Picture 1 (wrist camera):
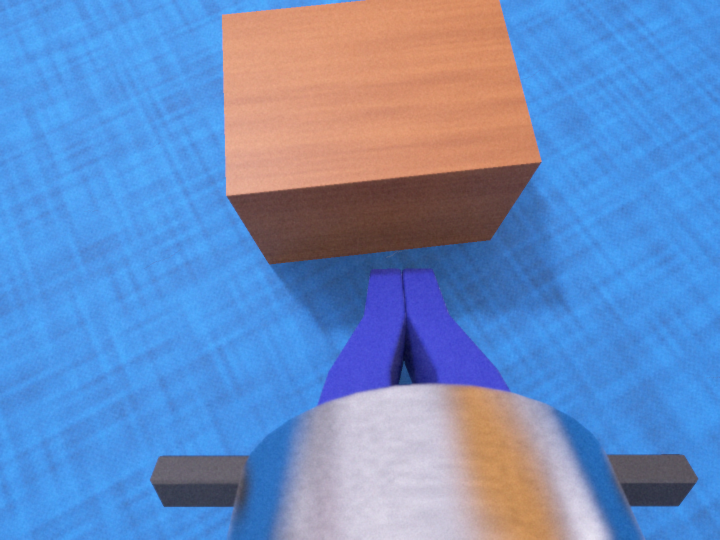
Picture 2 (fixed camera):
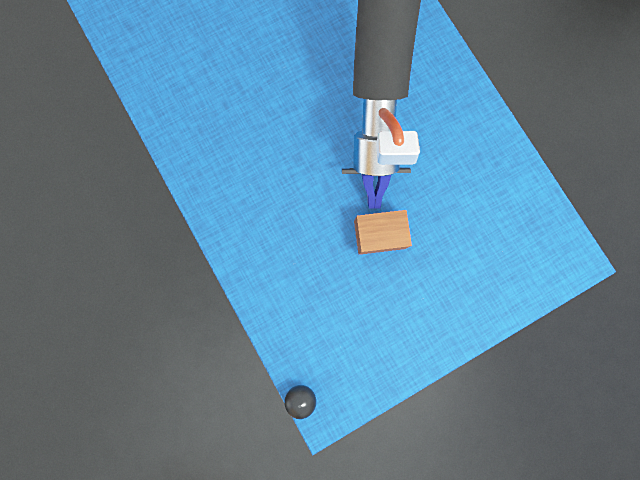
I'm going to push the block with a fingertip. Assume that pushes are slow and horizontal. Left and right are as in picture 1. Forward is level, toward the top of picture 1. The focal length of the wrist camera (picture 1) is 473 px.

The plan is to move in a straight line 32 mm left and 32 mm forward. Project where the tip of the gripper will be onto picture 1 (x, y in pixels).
(300, 199)

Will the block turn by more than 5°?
Yes.
